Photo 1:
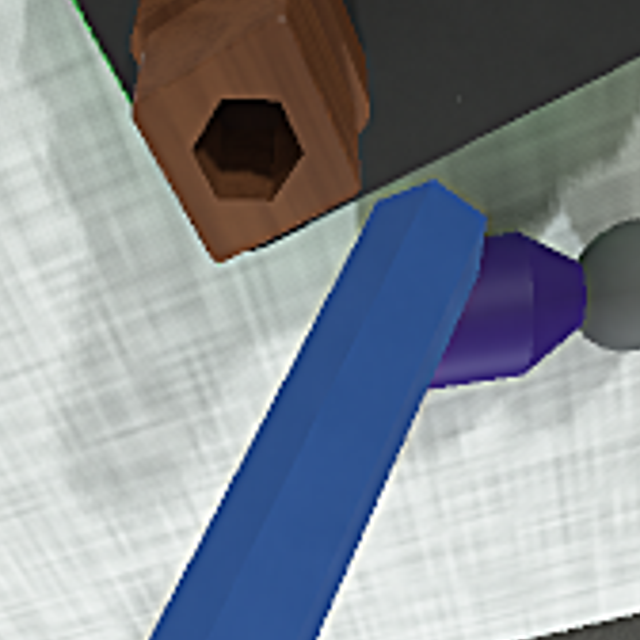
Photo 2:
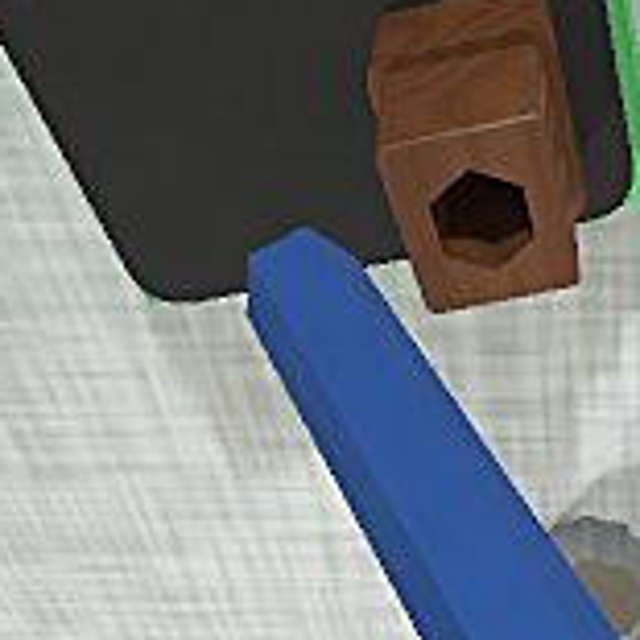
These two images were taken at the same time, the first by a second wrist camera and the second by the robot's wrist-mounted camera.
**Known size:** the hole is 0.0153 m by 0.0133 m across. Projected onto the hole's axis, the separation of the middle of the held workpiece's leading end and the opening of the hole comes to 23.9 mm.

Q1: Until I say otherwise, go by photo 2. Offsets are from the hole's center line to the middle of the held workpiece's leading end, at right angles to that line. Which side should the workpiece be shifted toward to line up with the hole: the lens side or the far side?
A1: the far side

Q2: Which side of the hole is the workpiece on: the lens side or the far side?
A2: the lens side
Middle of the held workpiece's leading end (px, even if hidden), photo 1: (430,234)

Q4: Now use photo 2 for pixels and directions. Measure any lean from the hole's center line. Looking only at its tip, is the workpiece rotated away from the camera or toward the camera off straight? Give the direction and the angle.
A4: Away from the camera, 6°

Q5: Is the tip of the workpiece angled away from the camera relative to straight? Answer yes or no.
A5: yes
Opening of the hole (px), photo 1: (247,151)
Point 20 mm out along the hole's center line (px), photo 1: (242,228)
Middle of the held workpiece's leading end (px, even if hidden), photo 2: (300,284)

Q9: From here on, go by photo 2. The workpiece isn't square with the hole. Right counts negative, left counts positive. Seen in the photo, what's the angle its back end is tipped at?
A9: -21°

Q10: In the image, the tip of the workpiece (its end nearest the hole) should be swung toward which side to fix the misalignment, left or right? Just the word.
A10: right
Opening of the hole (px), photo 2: (482,221)
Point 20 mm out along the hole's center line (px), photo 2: (484,301)
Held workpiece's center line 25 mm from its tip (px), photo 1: (361,375)
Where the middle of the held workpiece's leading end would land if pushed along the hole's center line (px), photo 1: (417,139)
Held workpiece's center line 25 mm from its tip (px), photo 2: (366,391)
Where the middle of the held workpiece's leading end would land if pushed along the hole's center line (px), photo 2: (315,187)
